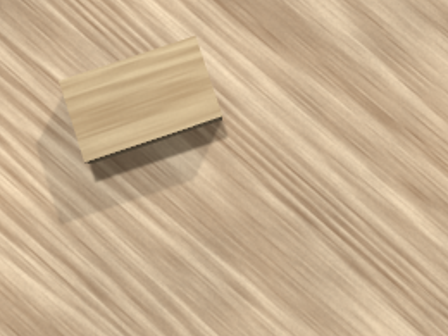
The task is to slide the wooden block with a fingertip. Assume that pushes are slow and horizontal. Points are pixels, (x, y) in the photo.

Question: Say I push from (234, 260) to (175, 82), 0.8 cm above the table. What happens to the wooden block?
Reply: It slides, and turns counterclockwise by about 45° (seen from above).
